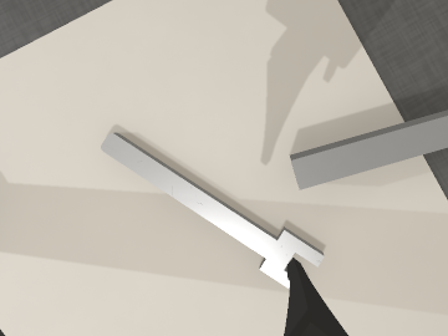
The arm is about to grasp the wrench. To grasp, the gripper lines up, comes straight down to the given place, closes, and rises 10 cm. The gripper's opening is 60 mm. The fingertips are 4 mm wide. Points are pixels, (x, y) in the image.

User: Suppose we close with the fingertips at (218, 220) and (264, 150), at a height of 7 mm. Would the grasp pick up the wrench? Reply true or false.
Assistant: false
